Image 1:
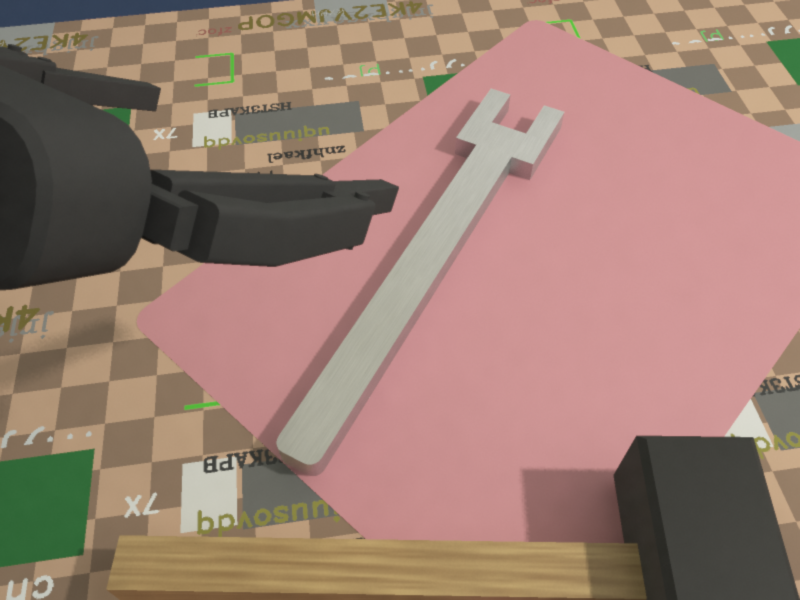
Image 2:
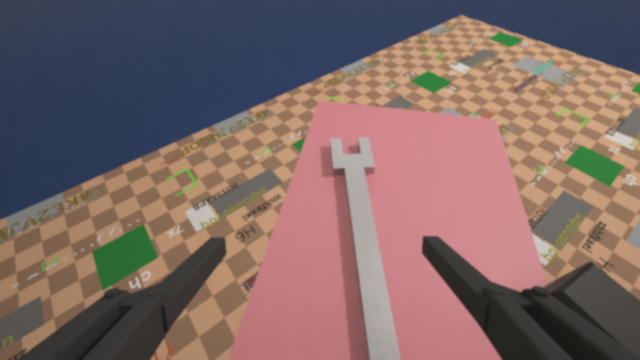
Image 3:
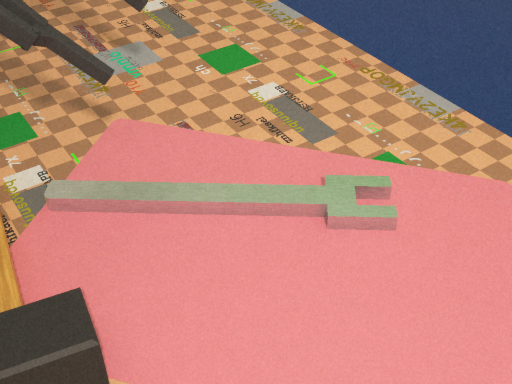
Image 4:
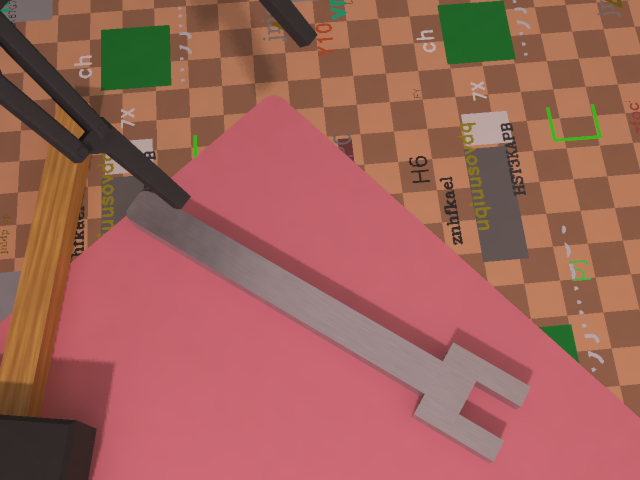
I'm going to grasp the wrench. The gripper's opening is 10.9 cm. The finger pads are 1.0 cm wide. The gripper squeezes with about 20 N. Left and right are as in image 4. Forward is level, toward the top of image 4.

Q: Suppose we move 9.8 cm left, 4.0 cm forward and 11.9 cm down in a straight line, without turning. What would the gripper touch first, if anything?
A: The mallet
